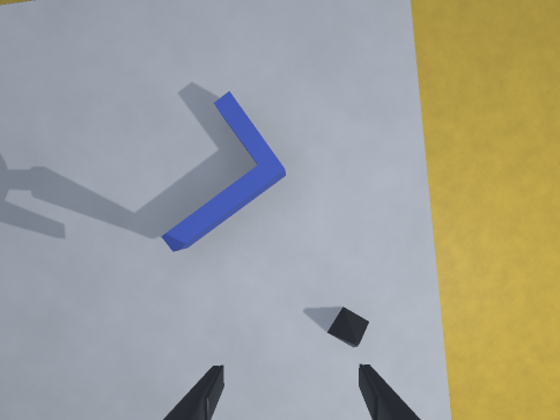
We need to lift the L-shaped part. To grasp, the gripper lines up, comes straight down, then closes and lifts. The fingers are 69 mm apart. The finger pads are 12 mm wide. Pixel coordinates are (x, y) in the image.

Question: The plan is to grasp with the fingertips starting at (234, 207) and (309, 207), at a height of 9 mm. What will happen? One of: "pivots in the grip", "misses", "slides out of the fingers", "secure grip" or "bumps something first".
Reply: bumps something first
